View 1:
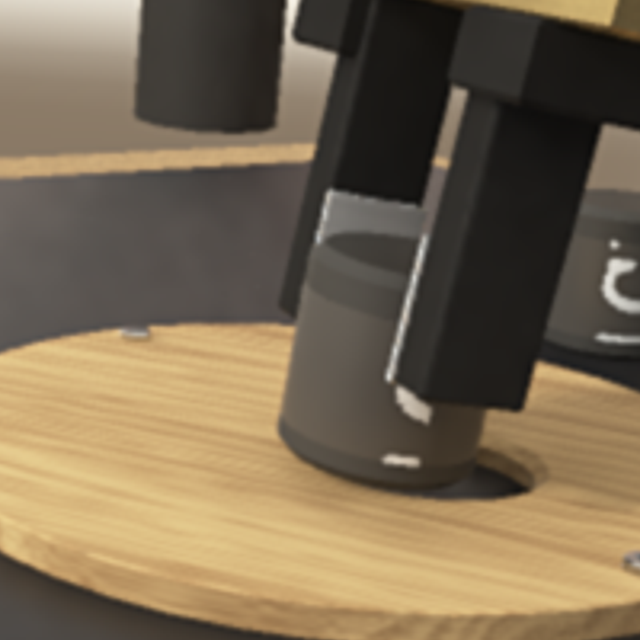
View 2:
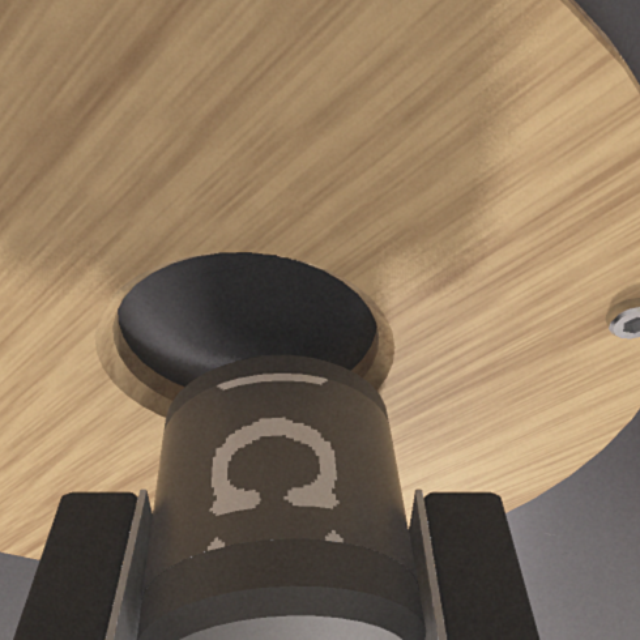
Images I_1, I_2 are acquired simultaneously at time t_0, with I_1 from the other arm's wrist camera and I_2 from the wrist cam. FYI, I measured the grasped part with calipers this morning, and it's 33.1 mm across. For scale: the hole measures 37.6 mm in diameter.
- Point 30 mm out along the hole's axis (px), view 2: (230, 581)
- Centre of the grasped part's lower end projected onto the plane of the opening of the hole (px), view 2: (277, 406)
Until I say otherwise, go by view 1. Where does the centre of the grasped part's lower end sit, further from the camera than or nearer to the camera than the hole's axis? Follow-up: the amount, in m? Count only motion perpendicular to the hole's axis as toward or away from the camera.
0.0095 m nearer
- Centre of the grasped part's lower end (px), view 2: (277, 418)
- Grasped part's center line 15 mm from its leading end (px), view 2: (279, 511)
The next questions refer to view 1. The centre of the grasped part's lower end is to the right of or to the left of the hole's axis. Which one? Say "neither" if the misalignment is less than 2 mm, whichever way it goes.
Left
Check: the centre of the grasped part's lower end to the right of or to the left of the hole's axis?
Left
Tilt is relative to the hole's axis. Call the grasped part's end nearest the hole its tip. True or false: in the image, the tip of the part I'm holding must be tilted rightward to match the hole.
True
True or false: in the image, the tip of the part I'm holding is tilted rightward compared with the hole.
False
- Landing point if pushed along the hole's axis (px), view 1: (371, 469)
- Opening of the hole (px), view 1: (426, 457)
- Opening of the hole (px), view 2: (246, 357)
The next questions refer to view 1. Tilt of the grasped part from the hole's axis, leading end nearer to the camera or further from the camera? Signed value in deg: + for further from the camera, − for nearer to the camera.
0
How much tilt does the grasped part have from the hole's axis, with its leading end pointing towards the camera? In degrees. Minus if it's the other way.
0
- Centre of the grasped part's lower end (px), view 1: (372, 456)
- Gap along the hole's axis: 0.0022 m
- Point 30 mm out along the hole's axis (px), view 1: (447, 285)
